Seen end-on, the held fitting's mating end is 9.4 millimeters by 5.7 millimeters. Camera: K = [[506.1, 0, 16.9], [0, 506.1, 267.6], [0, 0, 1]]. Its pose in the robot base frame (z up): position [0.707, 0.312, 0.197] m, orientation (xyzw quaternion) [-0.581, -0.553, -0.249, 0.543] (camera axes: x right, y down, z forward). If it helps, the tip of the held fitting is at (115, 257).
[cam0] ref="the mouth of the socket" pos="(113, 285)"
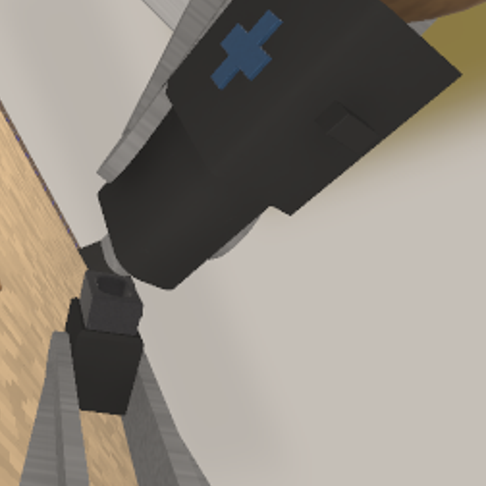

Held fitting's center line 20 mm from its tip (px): (193, 177)
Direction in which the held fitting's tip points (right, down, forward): [-0.50, 0.62, 0.61]
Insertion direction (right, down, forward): [-0.14, 0.92, 0.36]
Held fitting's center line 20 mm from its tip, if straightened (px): (140, 146)
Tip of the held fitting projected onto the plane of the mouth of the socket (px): (107, 289)
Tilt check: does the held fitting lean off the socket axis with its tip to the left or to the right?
Left
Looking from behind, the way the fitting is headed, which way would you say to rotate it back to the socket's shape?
Clockwise.
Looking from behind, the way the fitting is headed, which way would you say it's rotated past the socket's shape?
Counterclockwise.
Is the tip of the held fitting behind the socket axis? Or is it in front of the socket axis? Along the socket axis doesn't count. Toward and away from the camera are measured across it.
In front
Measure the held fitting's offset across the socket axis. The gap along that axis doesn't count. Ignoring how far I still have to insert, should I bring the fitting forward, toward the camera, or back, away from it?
I should bring it back.
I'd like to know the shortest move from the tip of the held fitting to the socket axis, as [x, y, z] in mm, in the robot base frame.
[-0.9, 2.4, 0.8]
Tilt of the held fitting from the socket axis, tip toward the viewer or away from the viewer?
Away
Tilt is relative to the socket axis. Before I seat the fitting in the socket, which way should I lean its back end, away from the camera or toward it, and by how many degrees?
Away from the camera, by 15 degrees.
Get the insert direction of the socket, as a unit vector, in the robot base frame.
[0.69, 0.46, -0.56]
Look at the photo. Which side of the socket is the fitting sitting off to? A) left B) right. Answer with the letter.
A
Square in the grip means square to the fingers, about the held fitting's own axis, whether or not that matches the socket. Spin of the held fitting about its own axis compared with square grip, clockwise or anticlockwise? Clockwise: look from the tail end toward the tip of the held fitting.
Anticlockwise
